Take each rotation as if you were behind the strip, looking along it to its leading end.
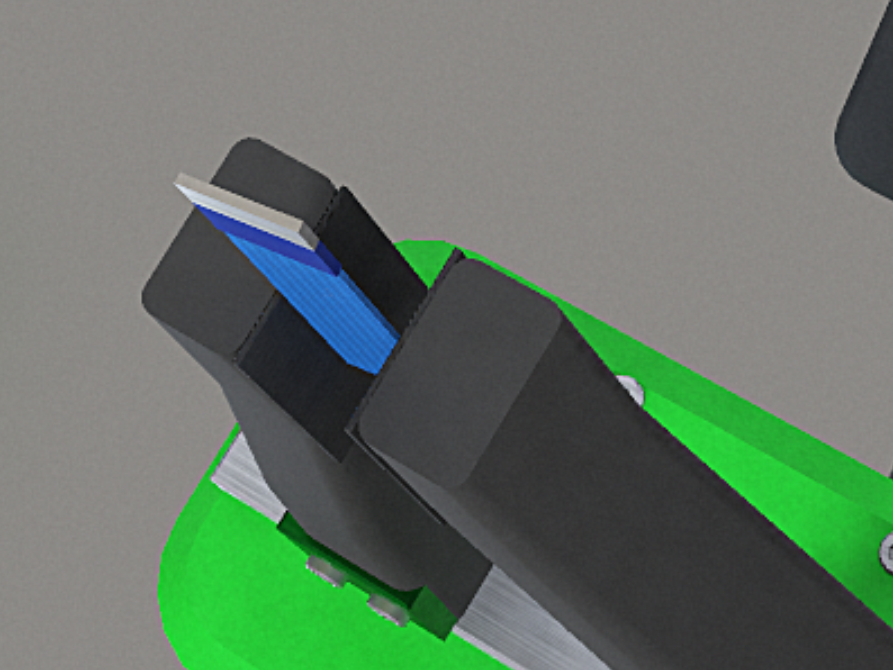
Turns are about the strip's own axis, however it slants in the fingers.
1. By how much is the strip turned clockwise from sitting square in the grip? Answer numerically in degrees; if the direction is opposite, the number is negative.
7
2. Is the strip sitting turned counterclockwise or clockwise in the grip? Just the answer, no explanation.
Clockwise
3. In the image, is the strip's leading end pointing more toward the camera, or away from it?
Toward
